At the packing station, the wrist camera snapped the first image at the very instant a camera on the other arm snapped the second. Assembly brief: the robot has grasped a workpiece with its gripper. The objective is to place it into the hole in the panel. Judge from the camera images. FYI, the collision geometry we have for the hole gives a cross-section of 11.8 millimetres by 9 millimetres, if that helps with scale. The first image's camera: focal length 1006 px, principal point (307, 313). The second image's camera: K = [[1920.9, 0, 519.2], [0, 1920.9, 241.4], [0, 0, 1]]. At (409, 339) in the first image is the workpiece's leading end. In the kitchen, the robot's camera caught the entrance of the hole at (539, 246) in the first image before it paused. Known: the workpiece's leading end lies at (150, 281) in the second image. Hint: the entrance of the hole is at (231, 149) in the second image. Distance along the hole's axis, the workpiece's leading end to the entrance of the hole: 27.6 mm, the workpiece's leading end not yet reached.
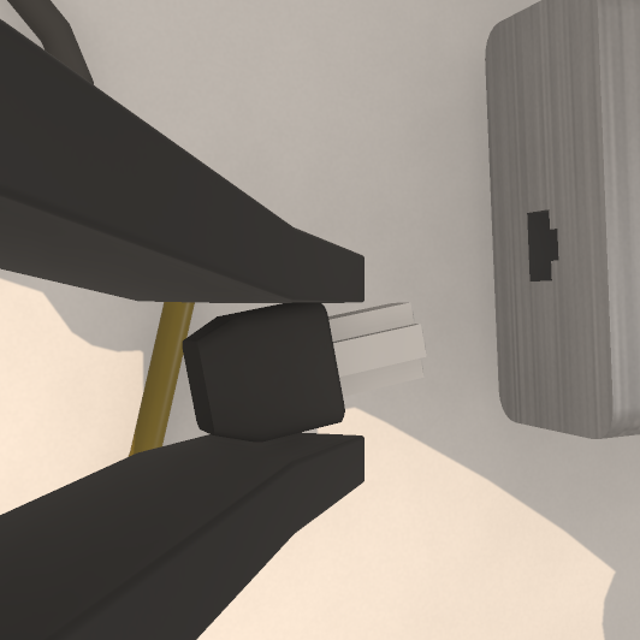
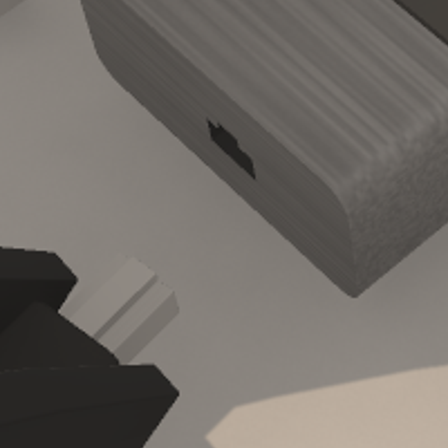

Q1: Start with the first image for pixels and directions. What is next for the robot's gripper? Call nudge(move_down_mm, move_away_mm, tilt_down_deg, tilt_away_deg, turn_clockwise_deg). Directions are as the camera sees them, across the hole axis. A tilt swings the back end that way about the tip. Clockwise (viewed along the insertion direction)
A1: nudge(-13.9, 5.7, -8, 1, 1)
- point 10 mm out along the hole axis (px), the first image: (486, 248)
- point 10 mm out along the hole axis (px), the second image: (185, 184)
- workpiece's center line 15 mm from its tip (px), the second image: (84, 347)
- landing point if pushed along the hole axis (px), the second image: (281, 179)
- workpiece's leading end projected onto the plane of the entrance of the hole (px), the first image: (562, 328)
